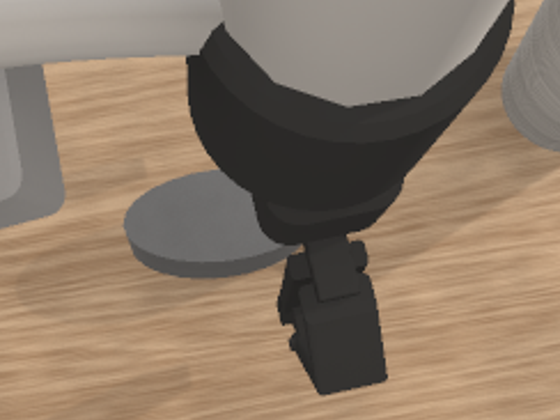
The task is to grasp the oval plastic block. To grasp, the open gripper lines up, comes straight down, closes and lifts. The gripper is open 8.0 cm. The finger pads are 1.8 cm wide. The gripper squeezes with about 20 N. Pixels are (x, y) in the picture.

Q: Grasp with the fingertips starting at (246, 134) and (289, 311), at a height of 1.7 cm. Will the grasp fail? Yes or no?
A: No
